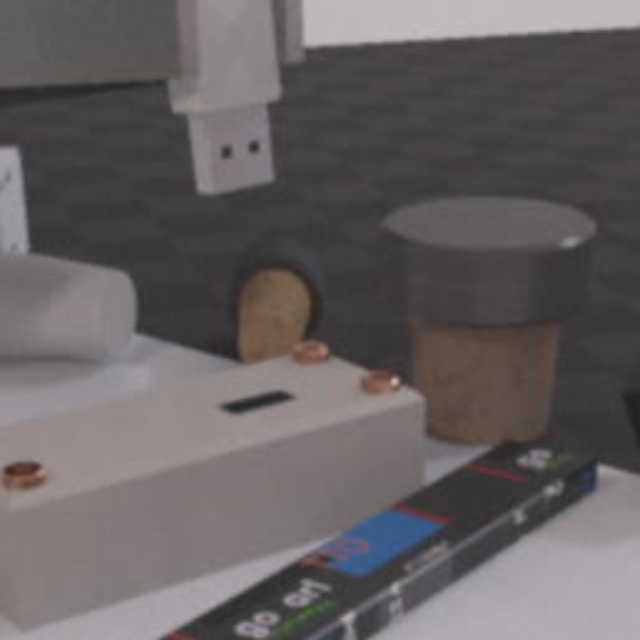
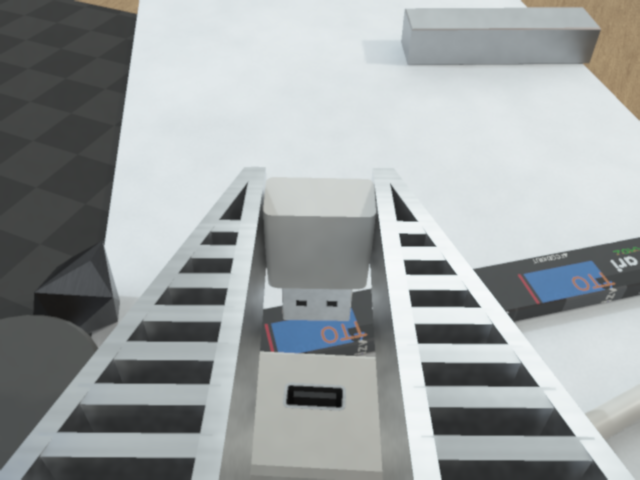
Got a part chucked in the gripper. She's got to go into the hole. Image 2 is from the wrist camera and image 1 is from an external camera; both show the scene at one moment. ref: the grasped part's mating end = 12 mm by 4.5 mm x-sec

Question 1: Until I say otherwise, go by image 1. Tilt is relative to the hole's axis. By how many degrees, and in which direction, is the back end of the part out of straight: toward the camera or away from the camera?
4.7°, away from the camera
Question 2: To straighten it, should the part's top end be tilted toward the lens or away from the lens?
Toward the lens, 4.7 degrees.
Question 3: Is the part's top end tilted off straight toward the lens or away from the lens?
Away from the lens, 4.7 degrees.
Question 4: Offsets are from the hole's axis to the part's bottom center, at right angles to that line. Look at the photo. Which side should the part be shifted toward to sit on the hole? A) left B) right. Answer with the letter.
B
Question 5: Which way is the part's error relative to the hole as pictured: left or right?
Left
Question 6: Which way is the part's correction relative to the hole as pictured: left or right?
Right
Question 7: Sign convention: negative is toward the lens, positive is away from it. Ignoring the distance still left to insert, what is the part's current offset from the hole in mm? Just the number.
3
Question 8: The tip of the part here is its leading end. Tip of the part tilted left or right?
Right
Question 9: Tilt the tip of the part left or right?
Left
